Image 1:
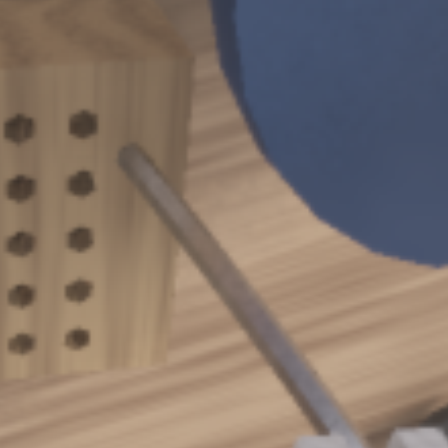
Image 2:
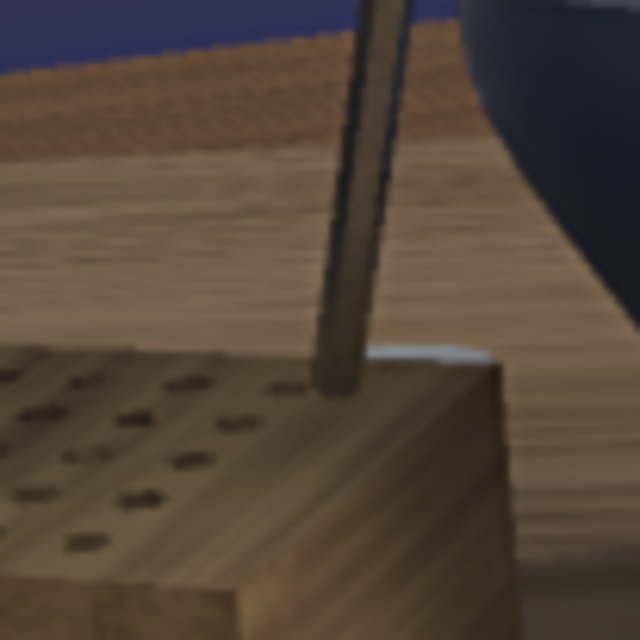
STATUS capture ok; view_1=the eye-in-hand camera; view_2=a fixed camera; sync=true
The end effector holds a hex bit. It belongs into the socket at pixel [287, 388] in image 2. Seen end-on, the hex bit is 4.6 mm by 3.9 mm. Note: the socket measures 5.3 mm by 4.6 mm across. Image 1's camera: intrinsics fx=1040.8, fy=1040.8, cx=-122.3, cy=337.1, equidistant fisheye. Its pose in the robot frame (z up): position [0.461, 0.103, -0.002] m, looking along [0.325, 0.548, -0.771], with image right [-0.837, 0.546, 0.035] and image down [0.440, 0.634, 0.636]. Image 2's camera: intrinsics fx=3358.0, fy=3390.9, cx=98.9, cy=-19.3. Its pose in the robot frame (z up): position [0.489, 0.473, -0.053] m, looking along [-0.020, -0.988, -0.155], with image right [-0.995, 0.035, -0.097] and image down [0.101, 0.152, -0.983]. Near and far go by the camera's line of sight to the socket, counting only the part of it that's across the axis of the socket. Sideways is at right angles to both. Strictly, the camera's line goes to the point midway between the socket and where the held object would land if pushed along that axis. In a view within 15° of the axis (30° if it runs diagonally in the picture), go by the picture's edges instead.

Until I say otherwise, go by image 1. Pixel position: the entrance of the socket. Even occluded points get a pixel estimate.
(83, 124)
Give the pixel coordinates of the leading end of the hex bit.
(127, 153)
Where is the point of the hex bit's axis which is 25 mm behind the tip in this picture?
(215, 264)
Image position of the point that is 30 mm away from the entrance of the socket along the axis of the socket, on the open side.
(130, 236)
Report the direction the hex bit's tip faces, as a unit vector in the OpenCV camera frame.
[-0.34, -0.71, 0.62]
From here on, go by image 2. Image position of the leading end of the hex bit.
(334, 387)
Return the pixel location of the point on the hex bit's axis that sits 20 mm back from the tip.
(362, 186)
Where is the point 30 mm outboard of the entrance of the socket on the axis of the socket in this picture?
(257, 56)
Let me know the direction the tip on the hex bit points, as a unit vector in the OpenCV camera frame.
[-0.09, 0.90, 0.44]
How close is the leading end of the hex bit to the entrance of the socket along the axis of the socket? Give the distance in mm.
2 mm
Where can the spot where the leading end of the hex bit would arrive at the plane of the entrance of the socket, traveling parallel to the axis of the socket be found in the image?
(336, 406)
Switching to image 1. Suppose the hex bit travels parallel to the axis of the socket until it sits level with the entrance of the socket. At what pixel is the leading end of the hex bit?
(125, 147)
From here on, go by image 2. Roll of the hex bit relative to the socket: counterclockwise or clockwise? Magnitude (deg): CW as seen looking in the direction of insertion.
Unclear from this view: probably between 10° clockwise and 27° counterclockwise. I'd look again from closer, or from another side.
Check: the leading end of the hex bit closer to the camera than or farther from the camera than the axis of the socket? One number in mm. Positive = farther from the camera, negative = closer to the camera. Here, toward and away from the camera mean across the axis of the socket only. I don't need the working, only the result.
-7
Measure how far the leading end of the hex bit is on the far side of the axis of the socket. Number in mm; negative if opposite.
-7
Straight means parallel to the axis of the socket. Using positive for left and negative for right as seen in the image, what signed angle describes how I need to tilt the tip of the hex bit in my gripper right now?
-11°
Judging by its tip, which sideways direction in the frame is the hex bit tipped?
Left
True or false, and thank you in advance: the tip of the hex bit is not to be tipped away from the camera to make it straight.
True
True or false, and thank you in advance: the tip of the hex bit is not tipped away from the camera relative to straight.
False
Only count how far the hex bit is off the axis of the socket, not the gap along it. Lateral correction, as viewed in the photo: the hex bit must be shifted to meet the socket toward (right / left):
Left
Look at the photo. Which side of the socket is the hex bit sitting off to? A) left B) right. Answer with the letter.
B
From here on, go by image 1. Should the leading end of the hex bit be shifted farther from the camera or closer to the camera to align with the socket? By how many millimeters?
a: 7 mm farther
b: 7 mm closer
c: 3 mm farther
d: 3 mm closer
b
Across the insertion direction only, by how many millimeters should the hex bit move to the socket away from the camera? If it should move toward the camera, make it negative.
-7 mm
